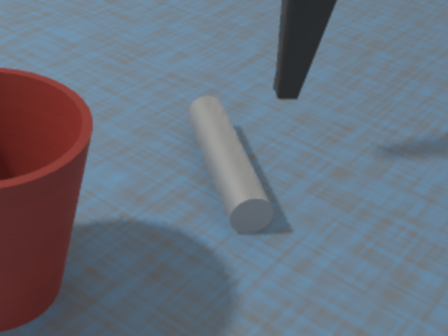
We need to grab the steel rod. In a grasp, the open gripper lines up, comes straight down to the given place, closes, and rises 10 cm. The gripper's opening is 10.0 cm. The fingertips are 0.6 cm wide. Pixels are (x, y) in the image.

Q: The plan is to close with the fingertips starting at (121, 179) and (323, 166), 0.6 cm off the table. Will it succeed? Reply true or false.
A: true
